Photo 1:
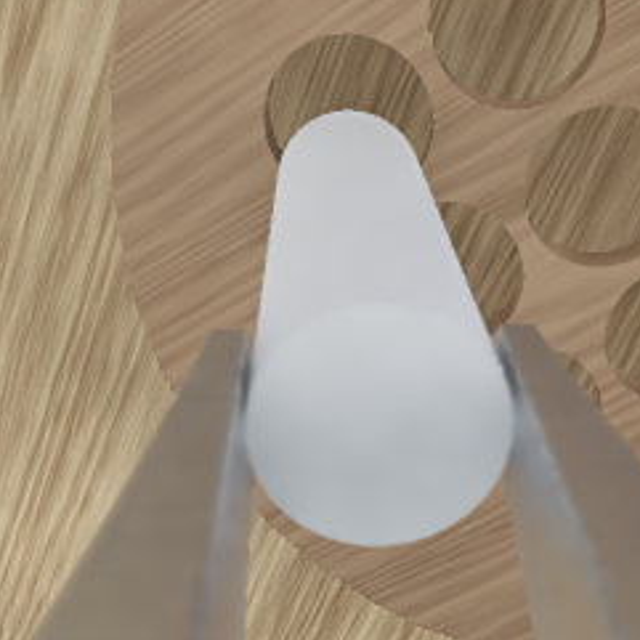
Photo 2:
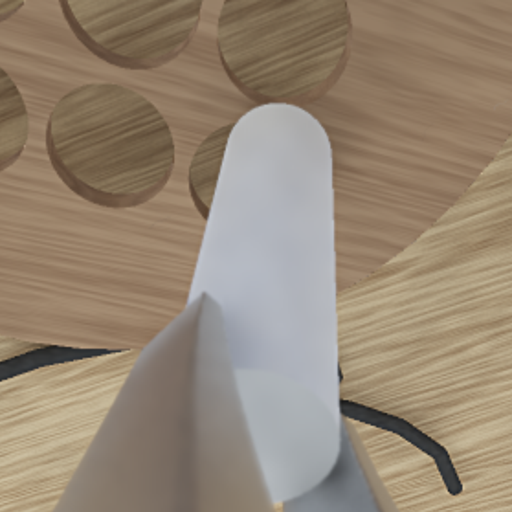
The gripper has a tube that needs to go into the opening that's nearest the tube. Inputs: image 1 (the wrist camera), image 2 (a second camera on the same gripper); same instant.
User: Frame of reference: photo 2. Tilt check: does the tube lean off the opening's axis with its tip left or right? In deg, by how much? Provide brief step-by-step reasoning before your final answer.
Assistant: Tip at (278, 156)
50 mm back along its center line: (266, 272)
If it were straight, that would be at (298, 279)
The difference has a component of 30.7 px left
At about 5.99 px/mm, that's 30.7 / 5.99 = 5.1 mm
Its back end leans asin(5.1 / 50) = 6° that way, so its tip points right
Answer: 6° right
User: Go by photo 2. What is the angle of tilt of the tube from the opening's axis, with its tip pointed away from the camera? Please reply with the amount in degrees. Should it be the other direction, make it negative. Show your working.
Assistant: If it were straight, the tube would be seen about 23° from end-on
It's seen about 21° from end-on
Its back end leans 23 - 21 = 2° closer to the camera, so its tip points farther from the camera
Answer: 2
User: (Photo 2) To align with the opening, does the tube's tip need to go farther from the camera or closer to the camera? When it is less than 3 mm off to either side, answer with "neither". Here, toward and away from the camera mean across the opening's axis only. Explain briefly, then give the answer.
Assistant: Photo 2: tip at (278, 156), opening at (248, 182)
Photo 1: tip at (349, 182), opening at (348, 123)
Let g be the gap along the axis, d the offset away from photo 2's camera, and s the offset to the right in photo 2
s ≈ 7.2 mm
In photo 2 it looks -4.9 mm out along the axis: 0.41 g + 0.91 d - 0.05 s = -4.9
In photo 1 it looks 2.5 mm across the axis (right is positive): -0.93 d - 0.37 s = 2.5
Solving: g = 1.3 mm, d = -5.6 mm
Answer: farther
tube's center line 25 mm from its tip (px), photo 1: (354, 223)
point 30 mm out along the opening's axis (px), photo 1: (335, 177)
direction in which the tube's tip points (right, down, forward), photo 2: [0.02, -0.67, 0.74]
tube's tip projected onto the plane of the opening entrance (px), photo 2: (278, 154)
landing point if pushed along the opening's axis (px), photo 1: (350, 180)
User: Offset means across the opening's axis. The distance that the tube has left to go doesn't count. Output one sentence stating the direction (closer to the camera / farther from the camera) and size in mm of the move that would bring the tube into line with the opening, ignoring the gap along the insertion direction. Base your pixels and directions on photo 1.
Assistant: Move it 8.8 mm closer to the camera.
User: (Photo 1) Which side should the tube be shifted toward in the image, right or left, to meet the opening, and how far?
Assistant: Left, 2.2 mm
